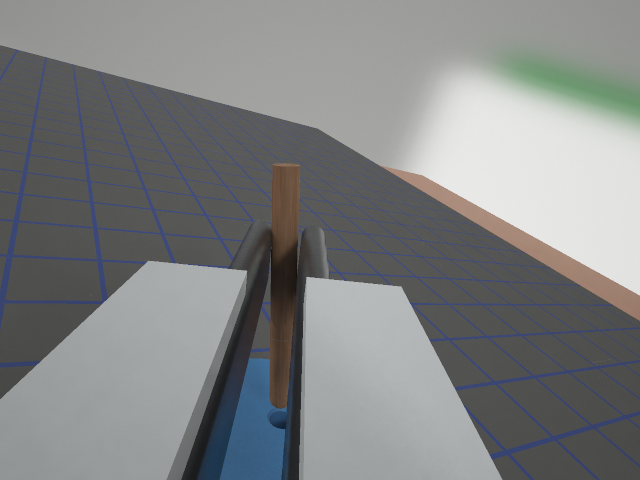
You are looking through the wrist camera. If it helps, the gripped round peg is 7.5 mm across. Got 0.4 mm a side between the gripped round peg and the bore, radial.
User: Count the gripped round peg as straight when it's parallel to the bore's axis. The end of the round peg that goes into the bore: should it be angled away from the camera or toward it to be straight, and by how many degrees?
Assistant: Away from the camera, 4°

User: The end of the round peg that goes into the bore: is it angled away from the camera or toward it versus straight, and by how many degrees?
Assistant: Toward the camera, 4°

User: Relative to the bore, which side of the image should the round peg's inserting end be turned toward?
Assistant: Left

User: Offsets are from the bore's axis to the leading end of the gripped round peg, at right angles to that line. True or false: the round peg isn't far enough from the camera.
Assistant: True

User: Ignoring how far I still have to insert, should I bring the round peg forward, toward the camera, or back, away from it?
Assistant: I should bring it back.

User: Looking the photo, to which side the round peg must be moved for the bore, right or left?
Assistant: Right

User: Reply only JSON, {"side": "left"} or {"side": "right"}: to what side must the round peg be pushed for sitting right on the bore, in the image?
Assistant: {"side": "right"}
